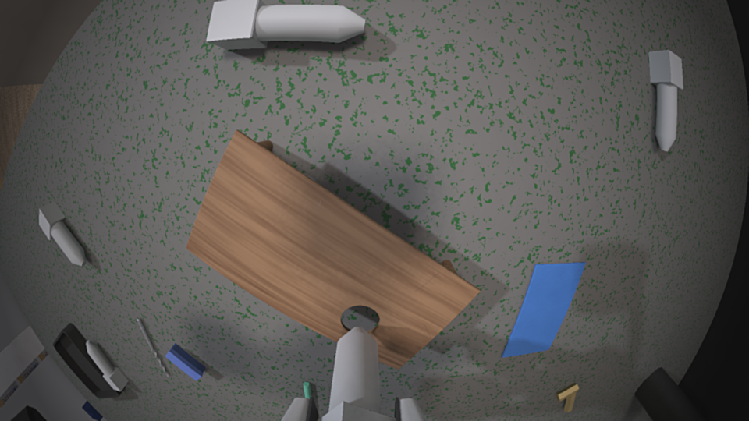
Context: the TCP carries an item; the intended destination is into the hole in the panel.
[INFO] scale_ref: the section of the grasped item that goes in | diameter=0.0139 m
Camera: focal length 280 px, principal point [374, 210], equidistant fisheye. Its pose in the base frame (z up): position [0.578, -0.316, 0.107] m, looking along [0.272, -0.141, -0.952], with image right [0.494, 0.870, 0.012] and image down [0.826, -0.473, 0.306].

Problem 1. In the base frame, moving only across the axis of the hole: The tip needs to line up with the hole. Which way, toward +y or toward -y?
+y
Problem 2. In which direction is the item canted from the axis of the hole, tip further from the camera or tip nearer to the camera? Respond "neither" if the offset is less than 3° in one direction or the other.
neither
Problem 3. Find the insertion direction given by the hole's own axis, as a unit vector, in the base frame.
[0.00, 0.00, -1.00]
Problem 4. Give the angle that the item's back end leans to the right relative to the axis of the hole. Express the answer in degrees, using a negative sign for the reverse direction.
0
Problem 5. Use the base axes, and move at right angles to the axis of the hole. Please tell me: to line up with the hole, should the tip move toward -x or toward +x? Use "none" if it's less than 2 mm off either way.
none
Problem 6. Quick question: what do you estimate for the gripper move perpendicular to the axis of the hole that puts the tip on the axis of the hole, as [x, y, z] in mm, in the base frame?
[-0.2, 0.7, 0.0]
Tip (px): [358, 331]
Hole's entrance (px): [360, 320]
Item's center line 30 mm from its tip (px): [355, 399]
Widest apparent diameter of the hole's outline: 39 px
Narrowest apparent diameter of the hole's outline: 29 px
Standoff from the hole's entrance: 5.4 mm
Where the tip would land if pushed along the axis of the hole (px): [358, 321]
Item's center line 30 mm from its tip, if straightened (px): [355, 399]
